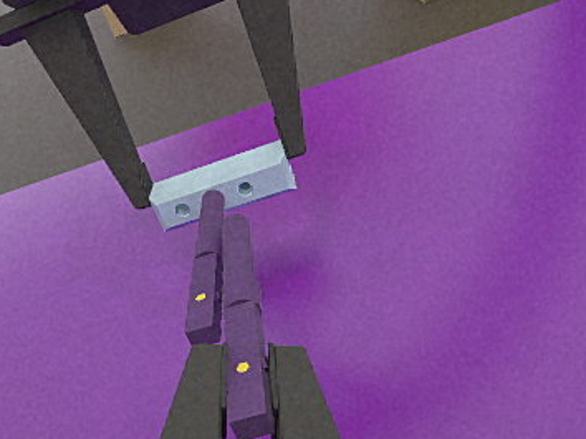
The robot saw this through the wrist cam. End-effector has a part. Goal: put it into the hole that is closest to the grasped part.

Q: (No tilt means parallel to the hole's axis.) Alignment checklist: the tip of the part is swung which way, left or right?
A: left
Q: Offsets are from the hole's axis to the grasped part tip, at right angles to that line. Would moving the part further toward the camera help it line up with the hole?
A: No
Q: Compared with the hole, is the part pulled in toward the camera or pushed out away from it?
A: Pulled in
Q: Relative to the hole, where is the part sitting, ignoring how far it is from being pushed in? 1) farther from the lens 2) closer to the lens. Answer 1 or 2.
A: 2
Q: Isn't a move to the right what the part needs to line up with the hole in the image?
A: Yes
